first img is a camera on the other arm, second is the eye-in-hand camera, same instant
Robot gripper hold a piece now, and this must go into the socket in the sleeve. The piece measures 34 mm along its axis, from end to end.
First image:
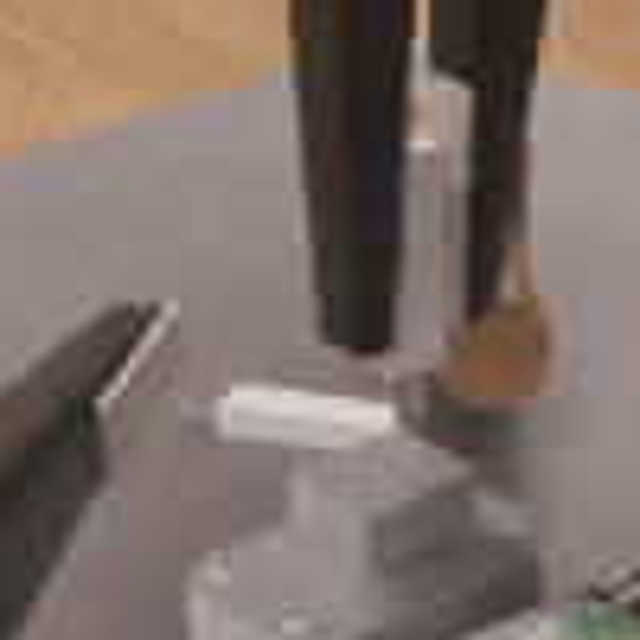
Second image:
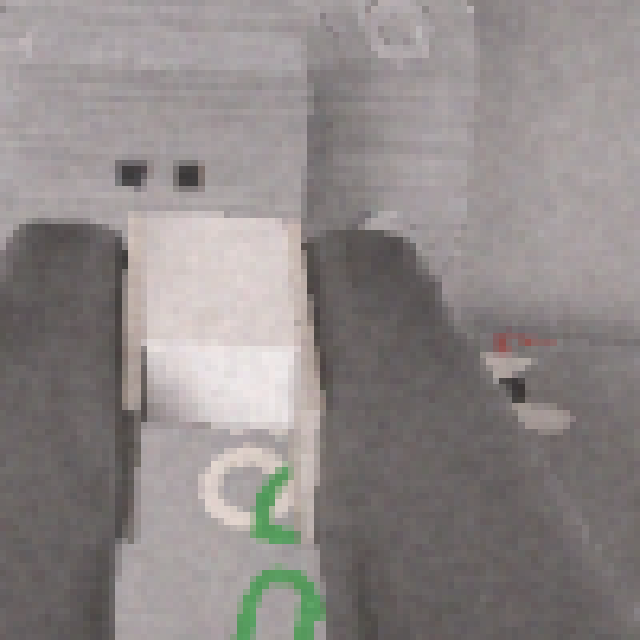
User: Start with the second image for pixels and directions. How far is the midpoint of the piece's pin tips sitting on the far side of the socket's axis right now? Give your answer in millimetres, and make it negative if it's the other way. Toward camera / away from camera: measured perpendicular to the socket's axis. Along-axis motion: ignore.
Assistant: 1.1
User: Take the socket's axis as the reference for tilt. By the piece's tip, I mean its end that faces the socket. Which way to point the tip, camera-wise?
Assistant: Toward the camera.
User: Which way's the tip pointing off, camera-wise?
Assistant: Away from the camera.
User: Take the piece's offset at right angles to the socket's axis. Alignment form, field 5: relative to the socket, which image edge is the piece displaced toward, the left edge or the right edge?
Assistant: Right edge
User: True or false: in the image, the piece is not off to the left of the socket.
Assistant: True
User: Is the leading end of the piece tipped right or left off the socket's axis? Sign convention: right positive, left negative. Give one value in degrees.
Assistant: 0
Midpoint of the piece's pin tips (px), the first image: [409, 422]
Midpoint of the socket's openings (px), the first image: [385, 470]
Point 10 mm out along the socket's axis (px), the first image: [386, 395]
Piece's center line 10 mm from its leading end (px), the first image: [408, 344]
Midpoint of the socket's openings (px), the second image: [160, 176]
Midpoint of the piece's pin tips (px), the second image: [208, 221]
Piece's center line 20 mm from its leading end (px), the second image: [214, 311]
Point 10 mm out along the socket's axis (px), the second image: [160, 226]
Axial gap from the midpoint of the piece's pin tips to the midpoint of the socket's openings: 5.9 mm
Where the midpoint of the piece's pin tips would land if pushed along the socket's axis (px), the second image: [207, 192]
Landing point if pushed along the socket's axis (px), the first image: [408, 465]
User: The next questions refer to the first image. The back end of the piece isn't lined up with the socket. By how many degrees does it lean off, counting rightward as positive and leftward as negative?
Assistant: -3°
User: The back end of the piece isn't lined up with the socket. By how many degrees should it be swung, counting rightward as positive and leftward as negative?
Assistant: +3°
